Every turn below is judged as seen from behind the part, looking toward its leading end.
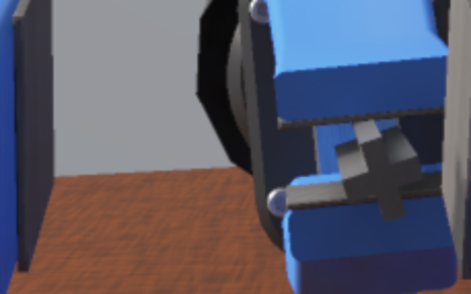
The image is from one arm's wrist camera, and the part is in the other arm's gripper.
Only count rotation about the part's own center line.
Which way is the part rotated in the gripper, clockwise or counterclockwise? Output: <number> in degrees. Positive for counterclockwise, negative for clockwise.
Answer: -12

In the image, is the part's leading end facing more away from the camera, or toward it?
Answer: toward
